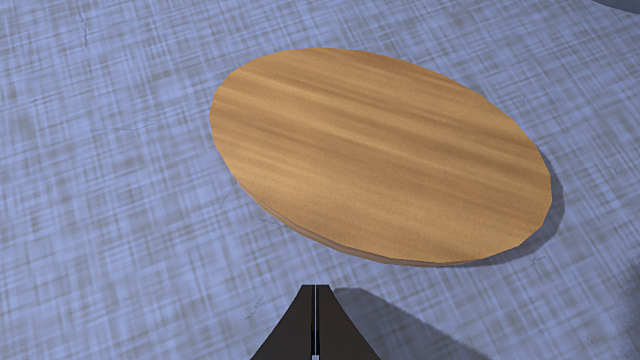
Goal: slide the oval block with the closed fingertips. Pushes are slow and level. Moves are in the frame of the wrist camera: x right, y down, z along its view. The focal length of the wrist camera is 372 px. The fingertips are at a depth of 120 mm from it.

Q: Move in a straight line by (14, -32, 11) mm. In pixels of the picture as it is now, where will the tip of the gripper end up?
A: (355, 196)

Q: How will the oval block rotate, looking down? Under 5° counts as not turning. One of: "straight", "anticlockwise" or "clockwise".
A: straight
